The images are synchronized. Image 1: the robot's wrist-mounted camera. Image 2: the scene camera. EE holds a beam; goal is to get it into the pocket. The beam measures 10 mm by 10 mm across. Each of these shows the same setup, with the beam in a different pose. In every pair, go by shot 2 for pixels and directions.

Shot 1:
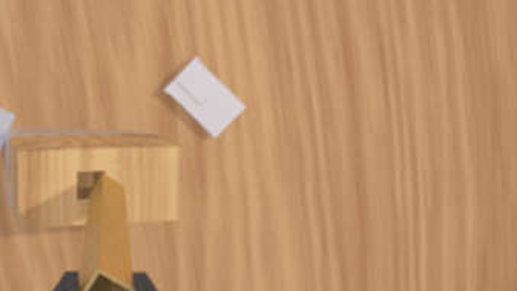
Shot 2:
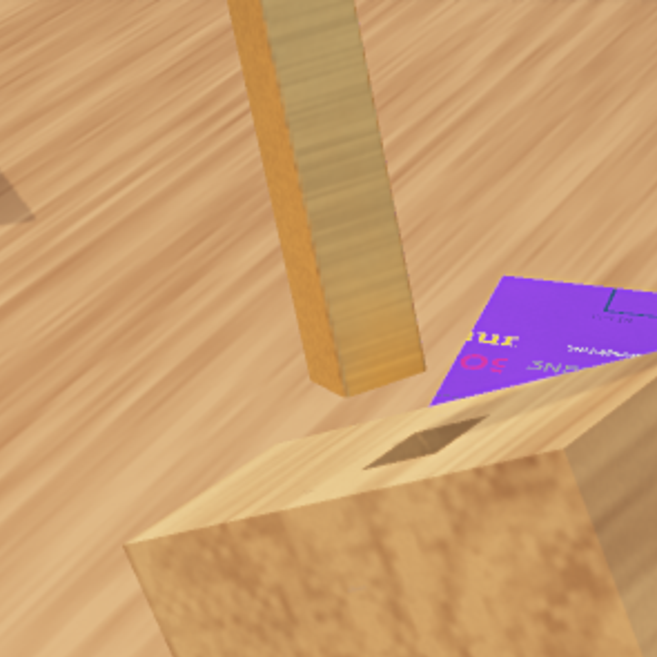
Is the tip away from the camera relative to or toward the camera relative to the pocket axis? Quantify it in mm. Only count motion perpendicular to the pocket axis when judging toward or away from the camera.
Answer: Away, 3.2 mm
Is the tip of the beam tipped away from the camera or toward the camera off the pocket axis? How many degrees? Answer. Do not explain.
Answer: Away, 9°
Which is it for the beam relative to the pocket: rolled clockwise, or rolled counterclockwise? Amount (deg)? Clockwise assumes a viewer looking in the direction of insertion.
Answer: Clockwise, 30°
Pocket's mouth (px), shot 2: (425, 442)
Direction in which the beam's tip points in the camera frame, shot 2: [0.19, 0.86, 0.47]

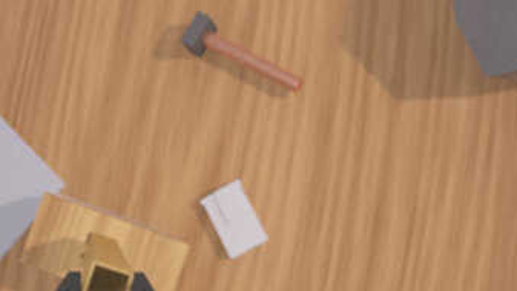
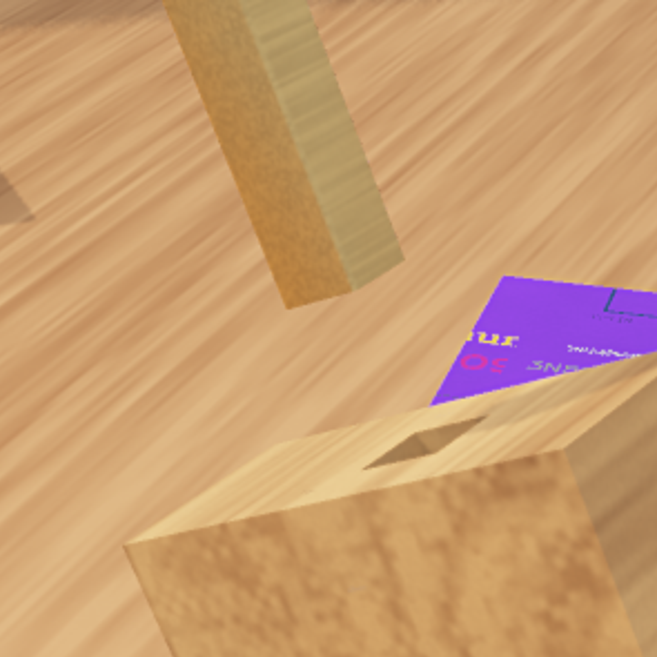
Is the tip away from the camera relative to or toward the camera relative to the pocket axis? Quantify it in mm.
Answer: Toward, 1.5 mm
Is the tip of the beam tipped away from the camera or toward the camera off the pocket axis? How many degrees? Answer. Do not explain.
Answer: Away, 1°
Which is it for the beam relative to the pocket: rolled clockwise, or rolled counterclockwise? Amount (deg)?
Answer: Counterclockwise, 2°
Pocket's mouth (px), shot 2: (425, 442)
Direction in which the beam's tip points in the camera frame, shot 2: [0.36, 0.87, 0.34]

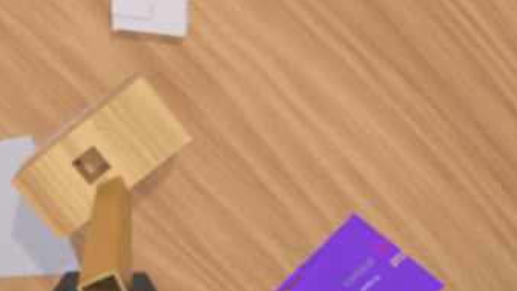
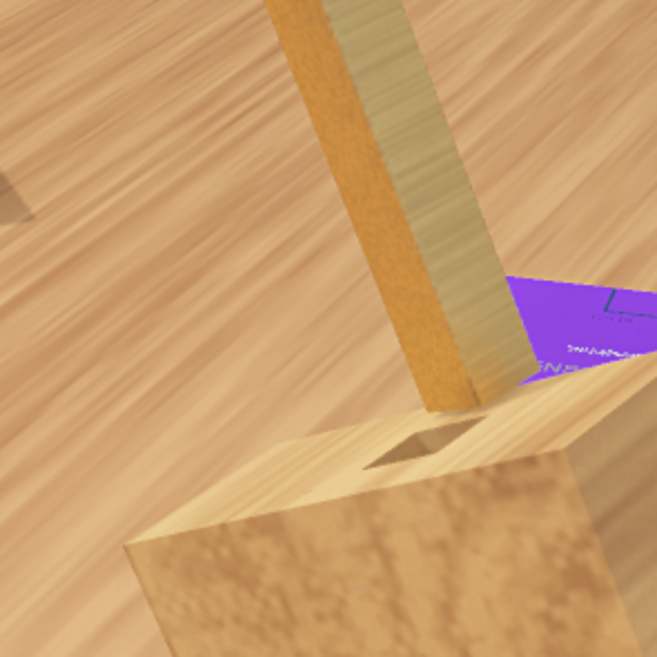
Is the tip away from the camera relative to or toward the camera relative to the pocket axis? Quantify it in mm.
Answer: Away, 10.3 mm
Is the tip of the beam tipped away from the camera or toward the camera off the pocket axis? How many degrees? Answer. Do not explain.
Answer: Away, 2°
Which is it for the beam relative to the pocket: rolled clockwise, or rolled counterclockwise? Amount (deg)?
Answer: Clockwise, 13°
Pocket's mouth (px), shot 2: (425, 442)
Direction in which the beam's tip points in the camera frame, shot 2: [0.37, 0.86, 0.36]

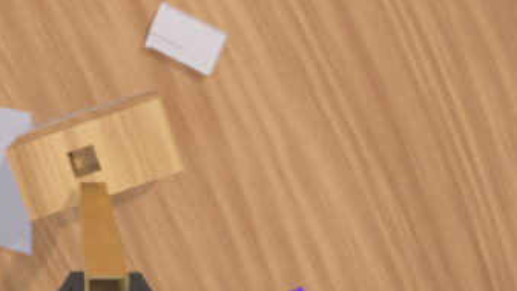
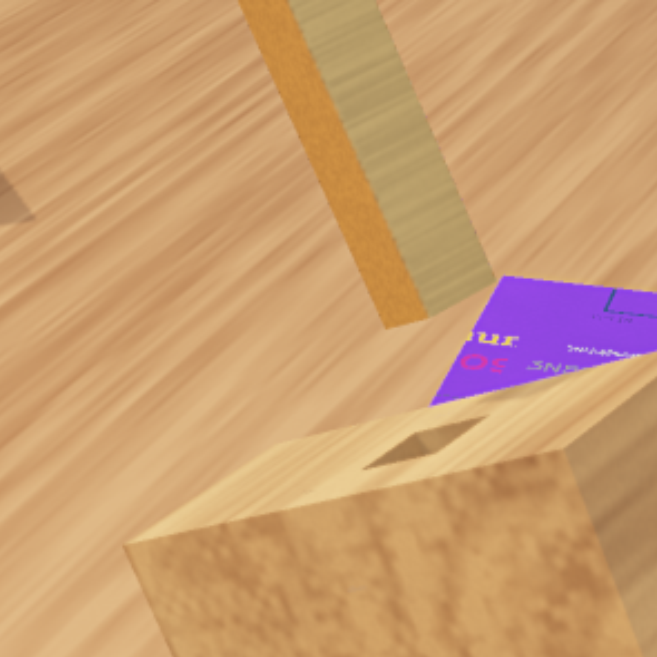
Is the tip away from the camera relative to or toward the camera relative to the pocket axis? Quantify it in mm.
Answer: Away, 8.5 mm
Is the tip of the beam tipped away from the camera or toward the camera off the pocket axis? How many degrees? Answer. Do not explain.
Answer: Toward, 2°
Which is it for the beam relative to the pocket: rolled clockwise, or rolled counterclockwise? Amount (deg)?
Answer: Clockwise, 19°
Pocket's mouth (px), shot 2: (425, 442)
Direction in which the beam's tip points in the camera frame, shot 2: [0.41, 0.86, 0.29]
